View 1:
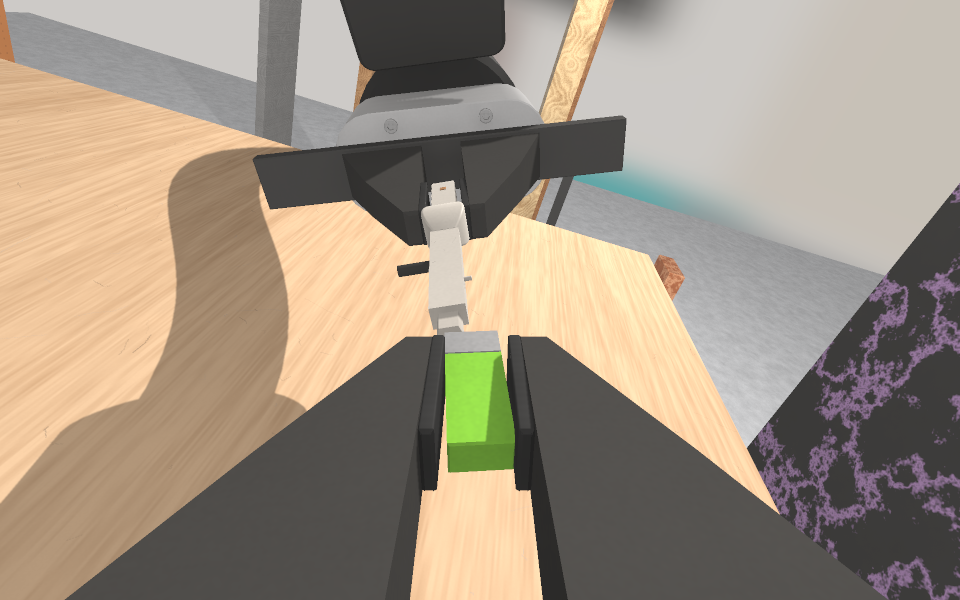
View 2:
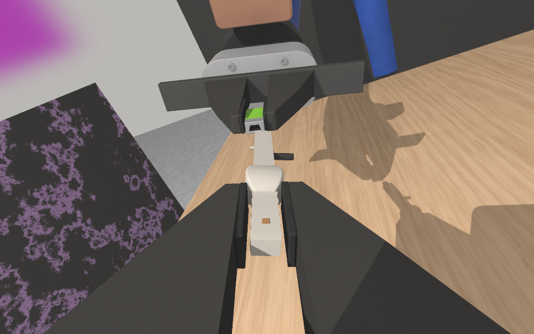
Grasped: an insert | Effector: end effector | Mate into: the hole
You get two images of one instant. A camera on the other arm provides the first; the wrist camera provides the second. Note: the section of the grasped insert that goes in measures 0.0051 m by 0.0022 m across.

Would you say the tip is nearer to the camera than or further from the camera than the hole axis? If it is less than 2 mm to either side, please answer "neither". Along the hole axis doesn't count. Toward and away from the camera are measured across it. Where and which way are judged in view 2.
neither
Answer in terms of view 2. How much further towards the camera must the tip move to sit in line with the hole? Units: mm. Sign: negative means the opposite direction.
0.5
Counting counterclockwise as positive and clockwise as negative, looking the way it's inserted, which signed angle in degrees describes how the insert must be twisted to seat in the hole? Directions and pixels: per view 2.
9°
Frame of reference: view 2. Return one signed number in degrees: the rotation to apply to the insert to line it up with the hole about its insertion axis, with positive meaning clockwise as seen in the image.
-9
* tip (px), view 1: (449, 331)
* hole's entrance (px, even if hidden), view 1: (470, 343)
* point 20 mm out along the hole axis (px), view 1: (465, 283)
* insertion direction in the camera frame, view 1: [0.07, 0.55, -0.84]
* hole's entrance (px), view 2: (254, 127)
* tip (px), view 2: (262, 132)
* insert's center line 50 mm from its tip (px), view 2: (264, 192)
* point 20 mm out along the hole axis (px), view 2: (253, 144)
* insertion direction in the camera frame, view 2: [-0.02, -0.45, 0.89]
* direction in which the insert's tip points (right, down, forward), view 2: [-0.02, -0.45, 0.89]
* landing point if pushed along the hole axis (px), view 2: (262, 128)
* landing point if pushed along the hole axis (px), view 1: (450, 349)
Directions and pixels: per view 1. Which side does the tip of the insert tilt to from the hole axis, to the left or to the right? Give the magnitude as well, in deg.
0°
